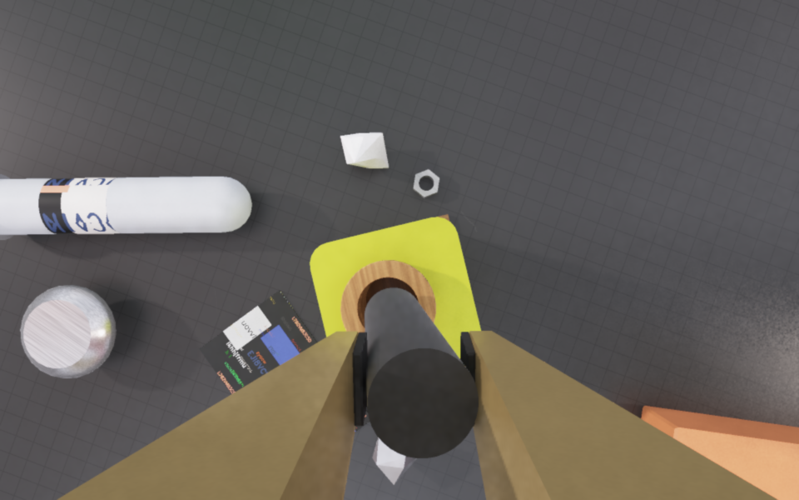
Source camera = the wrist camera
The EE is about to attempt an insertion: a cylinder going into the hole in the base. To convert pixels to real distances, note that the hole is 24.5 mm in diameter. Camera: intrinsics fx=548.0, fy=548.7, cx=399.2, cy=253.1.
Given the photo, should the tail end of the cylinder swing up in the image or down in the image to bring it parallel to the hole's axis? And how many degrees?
up, 3.4 degrees
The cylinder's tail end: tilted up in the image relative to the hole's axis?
no
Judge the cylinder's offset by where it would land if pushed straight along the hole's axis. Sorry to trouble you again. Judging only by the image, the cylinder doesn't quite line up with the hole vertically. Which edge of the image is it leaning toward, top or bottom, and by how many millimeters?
Bottom, 2.5 mm
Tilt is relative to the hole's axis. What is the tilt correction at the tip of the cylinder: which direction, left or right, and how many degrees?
Right, 5.0°
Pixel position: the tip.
[393, 316]
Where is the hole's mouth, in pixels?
[388, 308]
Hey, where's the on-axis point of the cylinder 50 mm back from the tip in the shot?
[403, 344]
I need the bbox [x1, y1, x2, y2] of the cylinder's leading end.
[364, 287, 421, 344]
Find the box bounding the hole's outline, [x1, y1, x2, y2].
[357, 277, 419, 339]
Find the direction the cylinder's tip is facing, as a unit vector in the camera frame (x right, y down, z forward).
[-0.07, -0.05, 1.00]
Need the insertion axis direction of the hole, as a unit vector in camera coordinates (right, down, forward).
[0.02, 0.01, 1.00]
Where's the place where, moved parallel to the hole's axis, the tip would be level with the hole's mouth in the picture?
[393, 314]
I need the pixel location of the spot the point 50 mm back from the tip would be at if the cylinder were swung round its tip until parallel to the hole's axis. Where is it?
[388, 334]
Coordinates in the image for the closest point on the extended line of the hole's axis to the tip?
[387, 309]
